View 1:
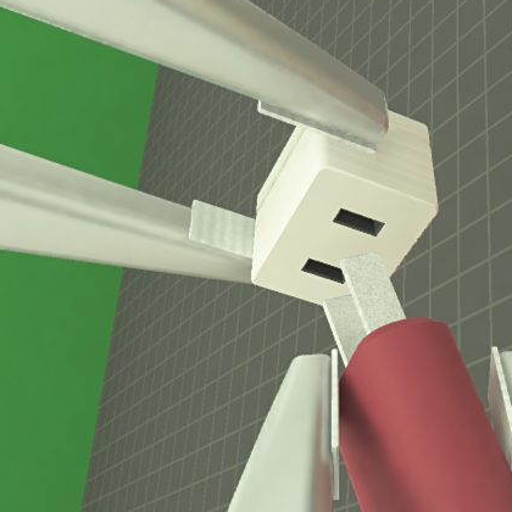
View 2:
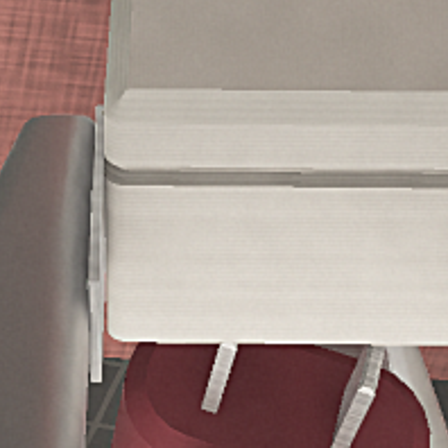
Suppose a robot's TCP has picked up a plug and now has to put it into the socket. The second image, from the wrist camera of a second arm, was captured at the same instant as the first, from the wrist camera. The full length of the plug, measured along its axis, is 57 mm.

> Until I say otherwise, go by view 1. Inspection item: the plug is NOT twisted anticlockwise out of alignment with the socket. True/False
False
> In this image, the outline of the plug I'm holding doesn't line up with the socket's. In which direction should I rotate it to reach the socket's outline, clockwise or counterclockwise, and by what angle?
Clockwise, 15°.
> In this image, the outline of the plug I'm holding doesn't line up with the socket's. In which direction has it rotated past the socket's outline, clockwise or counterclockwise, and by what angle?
Counterclockwise, 15°.
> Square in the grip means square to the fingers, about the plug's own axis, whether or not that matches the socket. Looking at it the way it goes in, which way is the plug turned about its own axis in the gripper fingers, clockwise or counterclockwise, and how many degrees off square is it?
14° clockwise
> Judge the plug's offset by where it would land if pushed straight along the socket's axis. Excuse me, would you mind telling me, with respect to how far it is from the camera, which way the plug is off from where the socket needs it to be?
Too near the camera
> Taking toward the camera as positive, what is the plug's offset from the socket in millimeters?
2.0 mm
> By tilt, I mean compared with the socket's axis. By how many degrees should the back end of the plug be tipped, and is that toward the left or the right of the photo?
18°, toward the left.
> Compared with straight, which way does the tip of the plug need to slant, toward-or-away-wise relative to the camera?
Away from the camera
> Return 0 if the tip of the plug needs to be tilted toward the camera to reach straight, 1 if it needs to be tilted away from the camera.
1
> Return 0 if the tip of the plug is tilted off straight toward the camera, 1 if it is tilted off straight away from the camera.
0
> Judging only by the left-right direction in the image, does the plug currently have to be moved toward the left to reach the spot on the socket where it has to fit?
Yes
